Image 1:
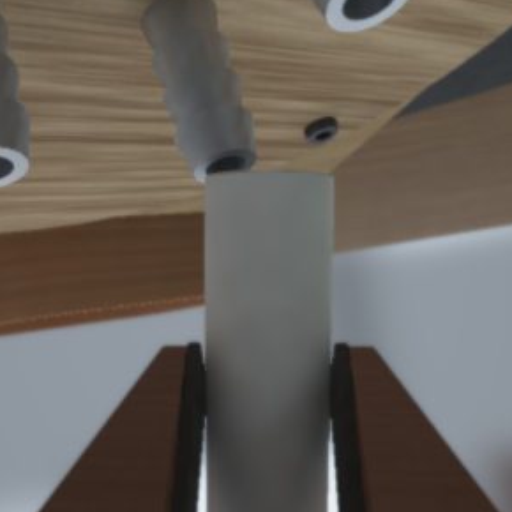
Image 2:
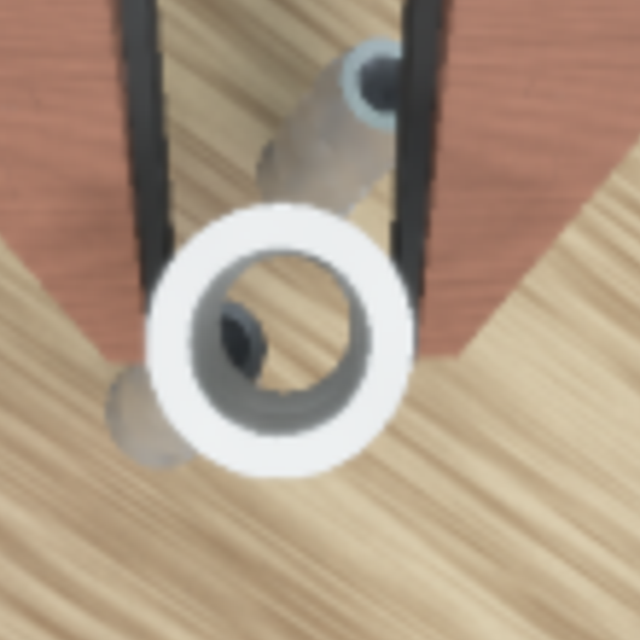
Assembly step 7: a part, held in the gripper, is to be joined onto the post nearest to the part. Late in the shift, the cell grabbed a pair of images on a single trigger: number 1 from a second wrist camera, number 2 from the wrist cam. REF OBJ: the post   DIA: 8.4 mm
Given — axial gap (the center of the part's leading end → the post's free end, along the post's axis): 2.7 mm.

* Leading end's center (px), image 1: [268, 176]
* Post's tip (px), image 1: [225, 166]
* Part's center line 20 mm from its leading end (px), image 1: [267, 377]
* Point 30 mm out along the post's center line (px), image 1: [319, 463]
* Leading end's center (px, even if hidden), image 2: [284, 324]
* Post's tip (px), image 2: [220, 345]
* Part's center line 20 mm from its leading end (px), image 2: [282, 332]
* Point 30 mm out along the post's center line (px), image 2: [367, 181]
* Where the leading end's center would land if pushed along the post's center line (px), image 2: [273, 336]
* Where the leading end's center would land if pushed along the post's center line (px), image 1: [260, 152]
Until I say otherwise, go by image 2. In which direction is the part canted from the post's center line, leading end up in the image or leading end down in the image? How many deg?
18.8° up
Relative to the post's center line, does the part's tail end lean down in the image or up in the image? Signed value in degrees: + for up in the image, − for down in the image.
-18.8
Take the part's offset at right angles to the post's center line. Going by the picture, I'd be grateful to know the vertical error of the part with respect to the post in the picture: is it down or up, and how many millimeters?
Up, 1 mm
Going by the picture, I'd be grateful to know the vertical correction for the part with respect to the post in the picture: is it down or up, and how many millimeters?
Down, 1 mm
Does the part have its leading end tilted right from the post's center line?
Yes
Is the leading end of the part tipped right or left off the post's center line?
Right
